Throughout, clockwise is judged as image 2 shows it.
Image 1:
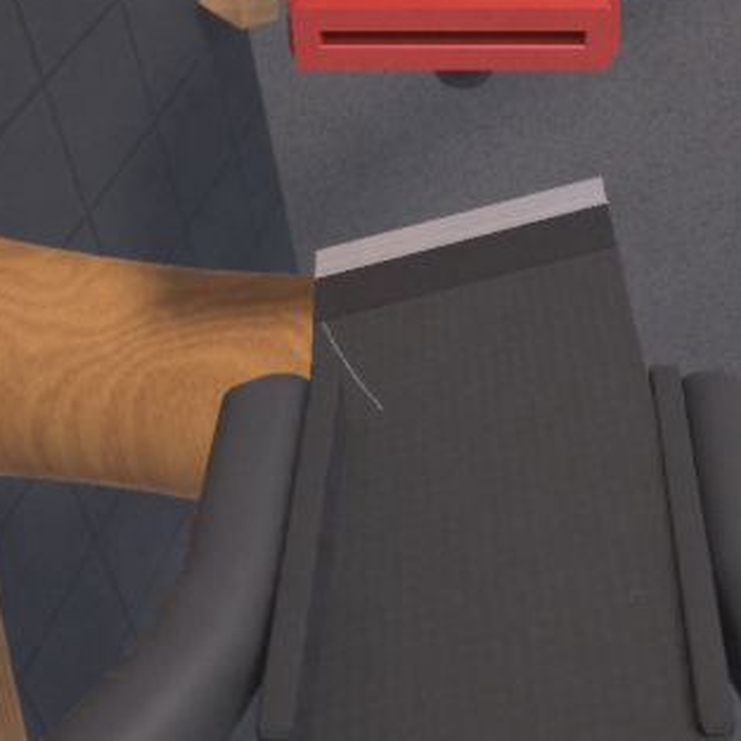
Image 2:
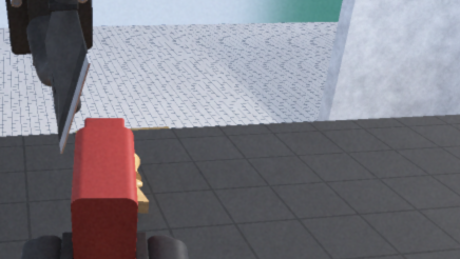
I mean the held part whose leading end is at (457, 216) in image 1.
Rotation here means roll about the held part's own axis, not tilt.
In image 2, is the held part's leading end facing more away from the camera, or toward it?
toward
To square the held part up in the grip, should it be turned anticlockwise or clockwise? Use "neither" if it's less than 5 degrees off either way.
anticlockwise
